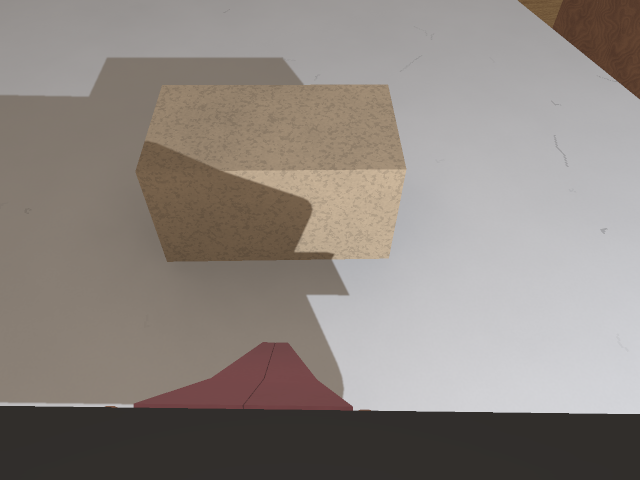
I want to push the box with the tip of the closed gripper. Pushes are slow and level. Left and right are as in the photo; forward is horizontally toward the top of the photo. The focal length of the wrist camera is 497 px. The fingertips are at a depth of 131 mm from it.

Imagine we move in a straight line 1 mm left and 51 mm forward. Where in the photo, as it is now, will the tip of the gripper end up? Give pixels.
[281, 210]

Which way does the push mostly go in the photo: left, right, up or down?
up

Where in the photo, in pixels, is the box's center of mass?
[277, 173]

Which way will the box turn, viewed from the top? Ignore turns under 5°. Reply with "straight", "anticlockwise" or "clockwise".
straight
